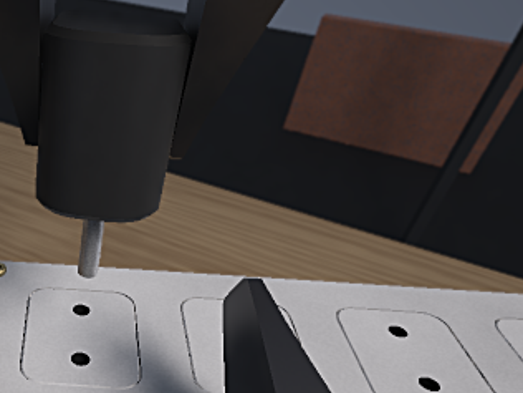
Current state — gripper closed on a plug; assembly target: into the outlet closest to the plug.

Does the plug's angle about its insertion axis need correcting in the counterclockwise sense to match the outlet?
Yes.
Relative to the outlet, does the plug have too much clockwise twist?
Yes.
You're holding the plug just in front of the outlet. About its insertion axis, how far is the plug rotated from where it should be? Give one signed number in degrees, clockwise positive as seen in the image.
+4°
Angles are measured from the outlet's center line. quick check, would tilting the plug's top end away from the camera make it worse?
yes
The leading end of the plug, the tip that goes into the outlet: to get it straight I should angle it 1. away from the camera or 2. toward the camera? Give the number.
1
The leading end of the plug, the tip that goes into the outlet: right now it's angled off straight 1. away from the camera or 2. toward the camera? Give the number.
2
